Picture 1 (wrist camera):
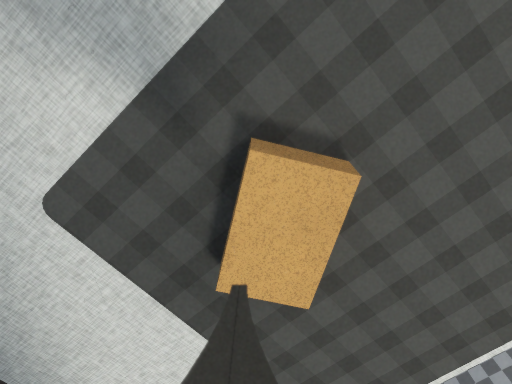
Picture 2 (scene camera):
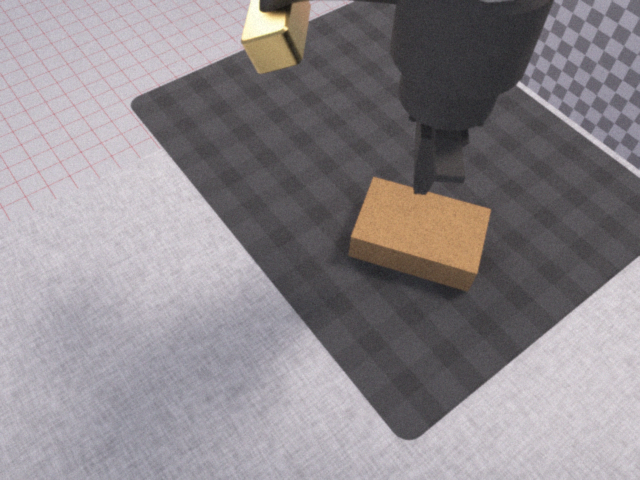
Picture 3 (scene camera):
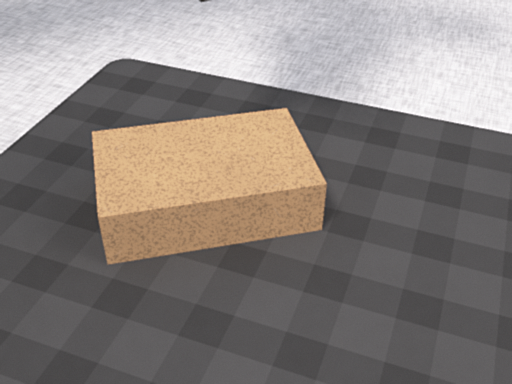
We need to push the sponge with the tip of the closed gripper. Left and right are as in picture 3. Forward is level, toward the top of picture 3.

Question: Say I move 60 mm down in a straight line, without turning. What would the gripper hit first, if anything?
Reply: Nothing
